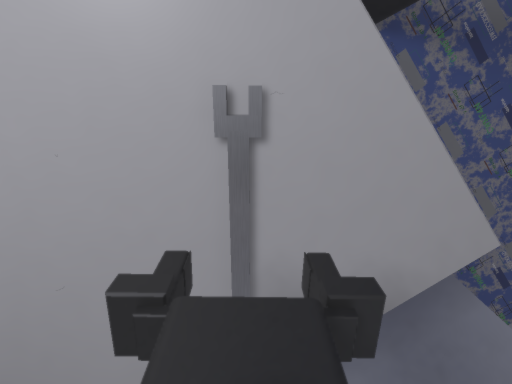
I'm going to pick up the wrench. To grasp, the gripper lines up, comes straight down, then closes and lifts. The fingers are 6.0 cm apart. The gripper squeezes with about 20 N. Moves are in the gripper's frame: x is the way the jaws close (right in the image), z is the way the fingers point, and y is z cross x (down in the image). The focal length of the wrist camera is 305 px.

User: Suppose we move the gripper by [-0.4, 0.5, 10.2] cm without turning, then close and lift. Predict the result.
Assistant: The fingers miss it, and close on air.
